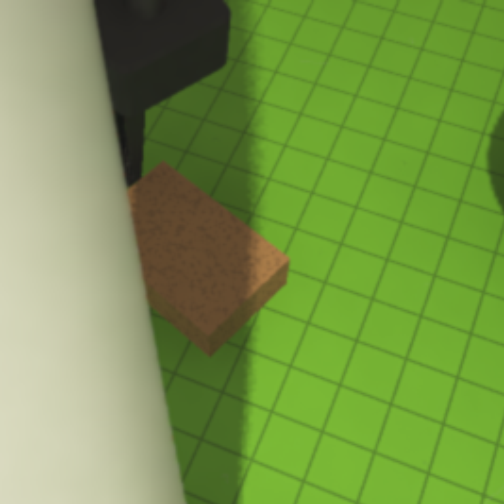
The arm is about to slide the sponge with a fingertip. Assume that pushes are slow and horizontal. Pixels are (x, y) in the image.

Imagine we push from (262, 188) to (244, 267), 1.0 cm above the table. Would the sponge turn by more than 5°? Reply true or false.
true
